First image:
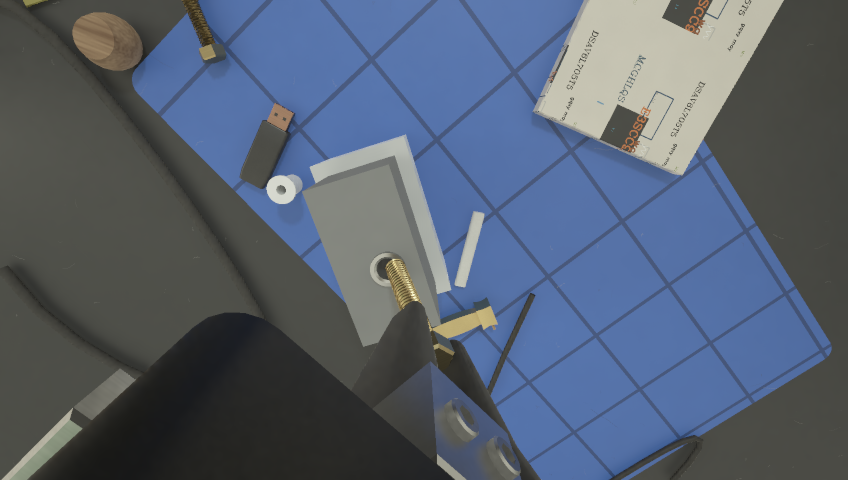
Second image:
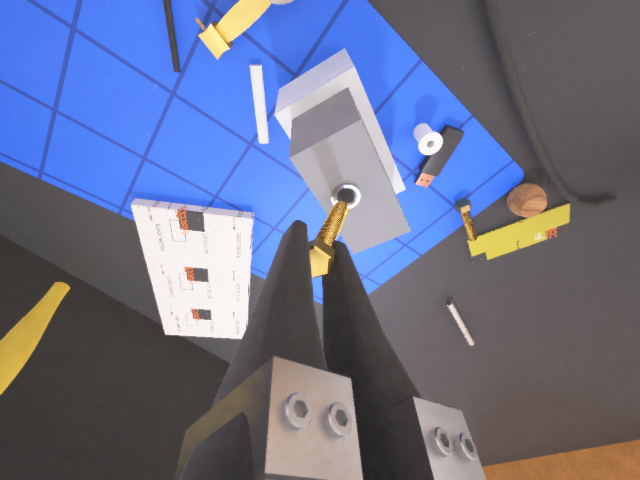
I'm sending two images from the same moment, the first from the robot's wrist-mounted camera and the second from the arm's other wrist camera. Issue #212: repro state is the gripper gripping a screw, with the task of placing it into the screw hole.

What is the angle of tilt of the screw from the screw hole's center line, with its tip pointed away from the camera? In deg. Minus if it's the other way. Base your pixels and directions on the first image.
-12

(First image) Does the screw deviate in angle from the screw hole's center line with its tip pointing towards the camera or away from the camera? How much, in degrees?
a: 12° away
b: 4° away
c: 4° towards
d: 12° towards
d

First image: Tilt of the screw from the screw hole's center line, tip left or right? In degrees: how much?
left, 17°

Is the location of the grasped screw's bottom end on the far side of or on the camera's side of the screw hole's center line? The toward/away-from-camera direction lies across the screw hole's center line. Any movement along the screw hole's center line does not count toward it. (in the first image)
camera's side

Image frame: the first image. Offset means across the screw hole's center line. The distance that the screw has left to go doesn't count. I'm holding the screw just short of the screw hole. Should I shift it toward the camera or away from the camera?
I should shift it away from the camera.
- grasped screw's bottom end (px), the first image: [395, 266]
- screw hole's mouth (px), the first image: [387, 269]
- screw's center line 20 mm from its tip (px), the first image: [407, 298]
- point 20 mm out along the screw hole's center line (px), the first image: [384, 289]
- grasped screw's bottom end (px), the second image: [341, 208]
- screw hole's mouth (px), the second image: [345, 197]
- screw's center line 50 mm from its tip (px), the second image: [313, 263]
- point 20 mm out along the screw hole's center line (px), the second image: [350, 222]
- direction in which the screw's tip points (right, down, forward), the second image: [0.26, -0.48, 0.84]
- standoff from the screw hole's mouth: 4 mm
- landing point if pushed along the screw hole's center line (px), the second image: [340, 203]
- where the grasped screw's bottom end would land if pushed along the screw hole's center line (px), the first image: [395, 262]

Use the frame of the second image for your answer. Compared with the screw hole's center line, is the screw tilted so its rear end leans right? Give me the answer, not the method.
no

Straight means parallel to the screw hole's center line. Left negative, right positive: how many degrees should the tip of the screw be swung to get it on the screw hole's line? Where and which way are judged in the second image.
-15°
